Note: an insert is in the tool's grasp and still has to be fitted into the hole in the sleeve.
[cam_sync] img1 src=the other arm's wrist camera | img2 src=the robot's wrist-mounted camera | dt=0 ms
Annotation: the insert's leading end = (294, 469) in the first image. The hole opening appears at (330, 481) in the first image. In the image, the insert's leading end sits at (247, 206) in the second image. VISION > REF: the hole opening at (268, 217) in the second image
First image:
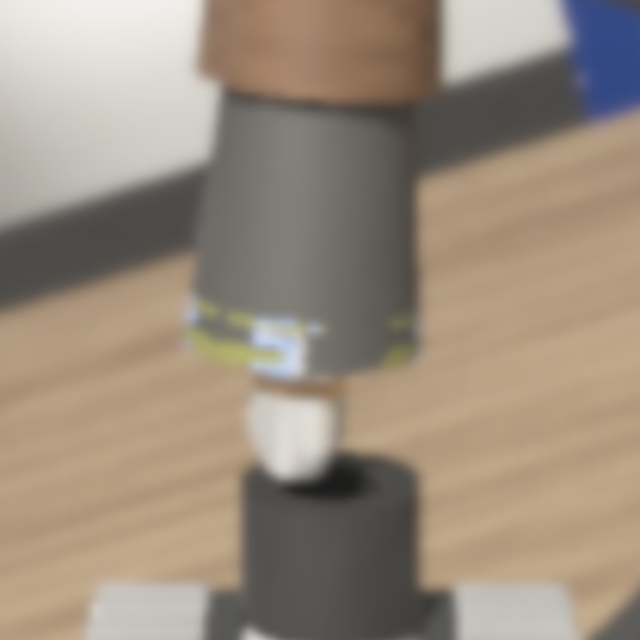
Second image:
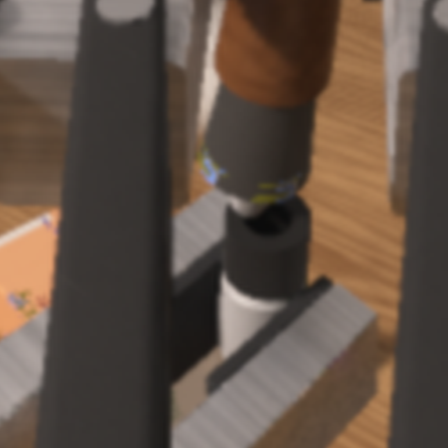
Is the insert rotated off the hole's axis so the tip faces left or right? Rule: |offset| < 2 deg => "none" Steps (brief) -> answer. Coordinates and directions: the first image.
Tip at (294, 469)
20 mm back along its center line: (316, 124)
If it were straight, that would be at (291, 128)
The difference has a component of 25.4 px right
At about 18.14 px/mm, that's 25.4 / 18.14 = 1.4 mm
Its tail end leans asin(1.4 / 20) = 4° that way, so its tip points left
Answer: left
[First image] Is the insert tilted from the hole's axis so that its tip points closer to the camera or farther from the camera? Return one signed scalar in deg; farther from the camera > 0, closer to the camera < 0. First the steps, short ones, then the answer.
Tip at (294, 469)
20 mm back along its center line: (316, 124)
If it were straight, that would be at (291, 128)
The difference has a component of 5.3 px farther from the camera
At about 4.29 px/mm, that's 5.3 / 4.29 = 1.2 mm
Its tail end leans asin(1.2 / 20) = 3° that way, so its tip points closer to the camera
Answer: -3
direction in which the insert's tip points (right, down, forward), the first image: [-0.07, 0.93, 0.36]
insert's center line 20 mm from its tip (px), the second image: (269, 81)
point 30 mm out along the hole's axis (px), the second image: (279, 23)
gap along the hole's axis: 1.4 mm
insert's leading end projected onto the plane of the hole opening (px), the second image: (247, 214)
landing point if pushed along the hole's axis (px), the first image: (294, 491)
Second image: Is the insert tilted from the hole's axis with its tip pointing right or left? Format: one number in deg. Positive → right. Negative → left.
-5
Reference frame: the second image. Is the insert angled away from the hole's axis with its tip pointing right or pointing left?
left
